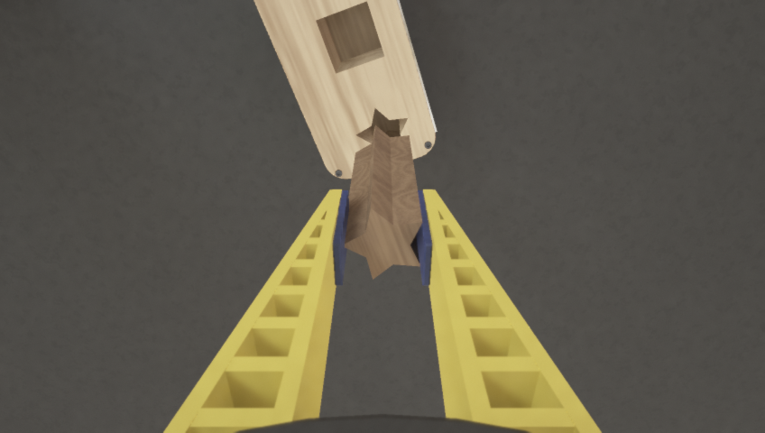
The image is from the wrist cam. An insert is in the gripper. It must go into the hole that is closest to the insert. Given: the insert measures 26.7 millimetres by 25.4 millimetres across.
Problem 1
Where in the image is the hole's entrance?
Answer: [384, 134]

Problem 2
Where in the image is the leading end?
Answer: [385, 152]

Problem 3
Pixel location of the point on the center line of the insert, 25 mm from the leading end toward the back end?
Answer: [385, 173]

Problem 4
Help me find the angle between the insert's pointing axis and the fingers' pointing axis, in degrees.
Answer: 0

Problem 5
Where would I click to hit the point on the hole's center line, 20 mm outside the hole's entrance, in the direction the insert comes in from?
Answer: [384, 148]

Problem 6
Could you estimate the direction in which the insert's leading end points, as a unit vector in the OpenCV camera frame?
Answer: [0.00, -0.49, 0.87]

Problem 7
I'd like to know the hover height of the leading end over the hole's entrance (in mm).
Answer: 25

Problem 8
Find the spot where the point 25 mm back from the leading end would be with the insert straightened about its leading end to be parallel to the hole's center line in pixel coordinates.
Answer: [385, 173]

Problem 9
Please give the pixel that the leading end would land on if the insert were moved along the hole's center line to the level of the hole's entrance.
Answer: [384, 134]

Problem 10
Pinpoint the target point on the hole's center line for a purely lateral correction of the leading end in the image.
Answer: [384, 152]

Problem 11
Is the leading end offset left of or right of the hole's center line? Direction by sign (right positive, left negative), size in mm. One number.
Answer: 0
